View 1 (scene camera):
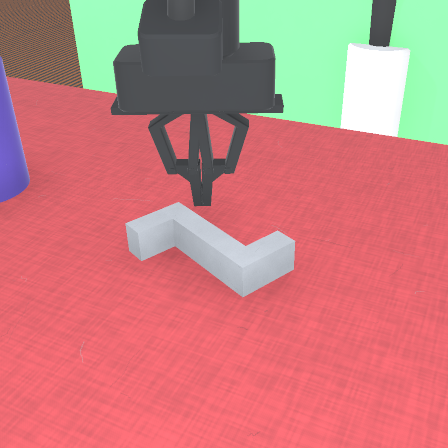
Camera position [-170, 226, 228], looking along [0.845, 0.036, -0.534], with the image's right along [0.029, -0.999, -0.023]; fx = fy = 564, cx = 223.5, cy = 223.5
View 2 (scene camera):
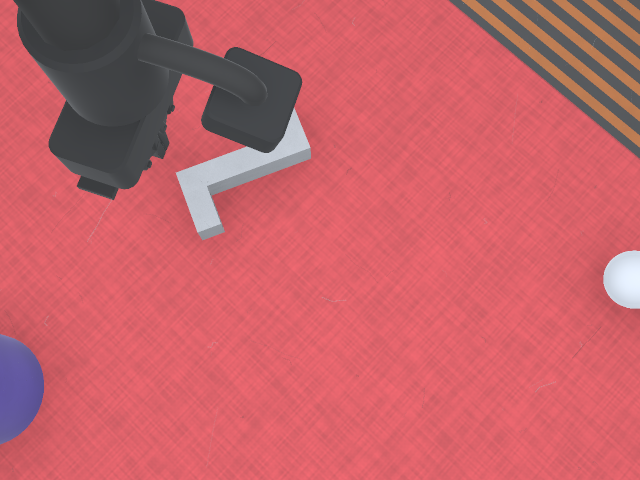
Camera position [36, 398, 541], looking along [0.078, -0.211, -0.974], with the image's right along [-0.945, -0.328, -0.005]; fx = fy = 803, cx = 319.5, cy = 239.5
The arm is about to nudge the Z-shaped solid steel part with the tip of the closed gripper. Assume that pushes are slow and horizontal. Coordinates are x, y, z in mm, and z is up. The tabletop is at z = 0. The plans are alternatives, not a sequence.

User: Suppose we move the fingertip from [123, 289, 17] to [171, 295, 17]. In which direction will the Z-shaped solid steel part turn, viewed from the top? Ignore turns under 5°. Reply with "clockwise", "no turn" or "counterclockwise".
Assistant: clockwise

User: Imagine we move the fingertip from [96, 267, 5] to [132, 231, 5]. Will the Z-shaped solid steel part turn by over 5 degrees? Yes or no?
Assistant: Yes

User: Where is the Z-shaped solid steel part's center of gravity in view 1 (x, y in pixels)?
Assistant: [208, 246]

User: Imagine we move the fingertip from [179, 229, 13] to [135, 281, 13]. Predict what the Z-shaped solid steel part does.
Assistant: It slides, and turns counterclockwise by about 45° (seen from above).

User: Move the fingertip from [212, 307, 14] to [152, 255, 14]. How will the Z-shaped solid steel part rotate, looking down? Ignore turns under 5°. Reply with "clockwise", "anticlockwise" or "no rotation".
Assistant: no rotation
